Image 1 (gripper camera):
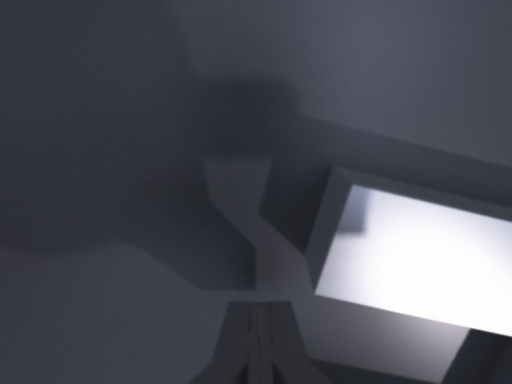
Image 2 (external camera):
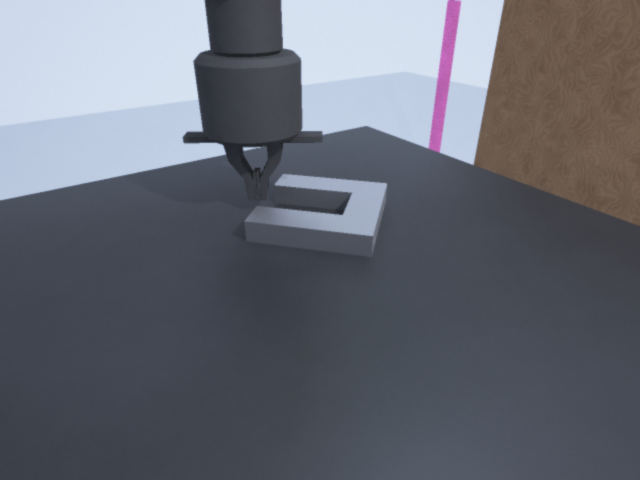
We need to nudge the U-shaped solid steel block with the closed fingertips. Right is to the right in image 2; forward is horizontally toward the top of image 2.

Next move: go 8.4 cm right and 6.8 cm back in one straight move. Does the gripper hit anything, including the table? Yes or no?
Yes
